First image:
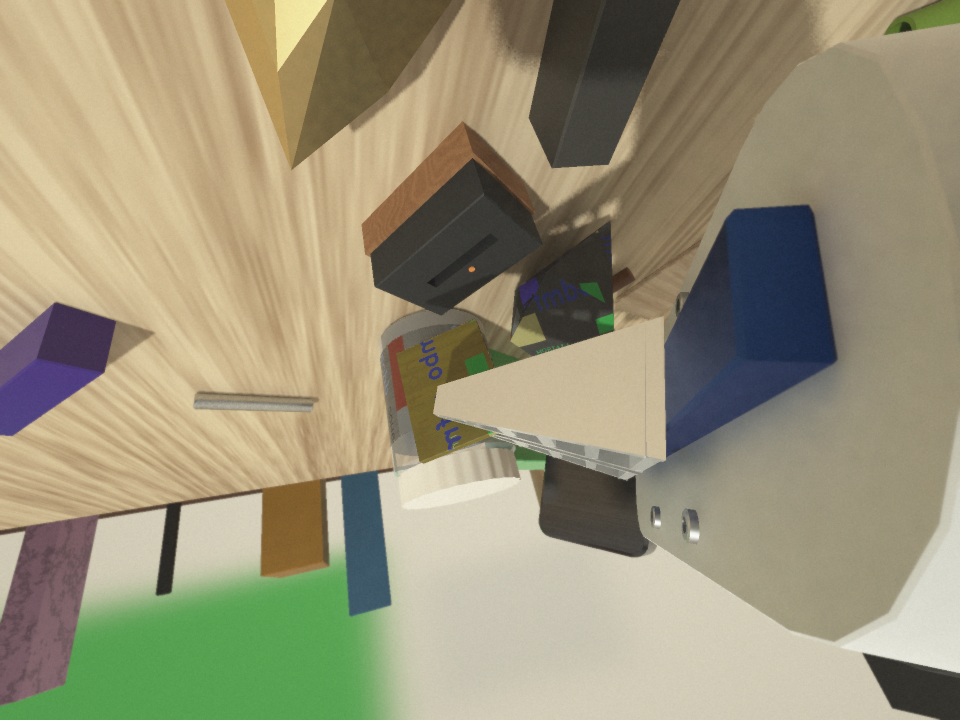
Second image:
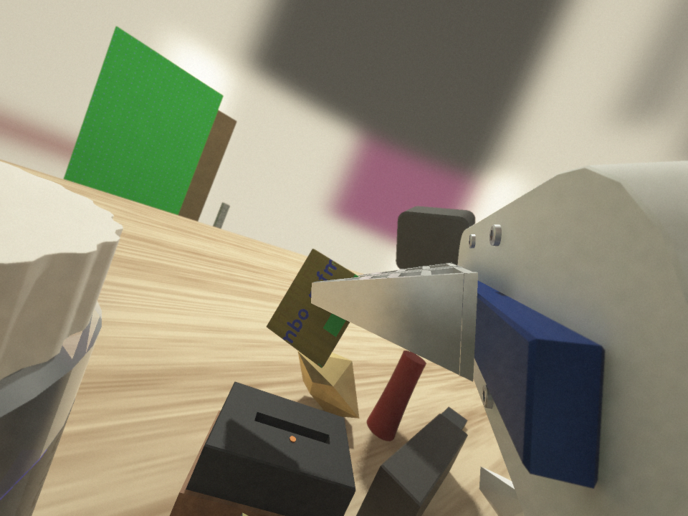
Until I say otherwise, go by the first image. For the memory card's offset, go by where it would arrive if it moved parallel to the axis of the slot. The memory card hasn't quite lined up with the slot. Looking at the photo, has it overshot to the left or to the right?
It has overshot to the left.

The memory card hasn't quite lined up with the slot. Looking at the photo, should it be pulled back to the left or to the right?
It should be pulled back to the right.

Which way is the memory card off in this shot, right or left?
It's off to the left.

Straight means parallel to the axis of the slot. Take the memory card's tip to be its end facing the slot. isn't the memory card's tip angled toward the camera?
no

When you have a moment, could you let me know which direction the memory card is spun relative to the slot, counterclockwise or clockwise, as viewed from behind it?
Clockwise

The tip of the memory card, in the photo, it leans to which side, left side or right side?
left
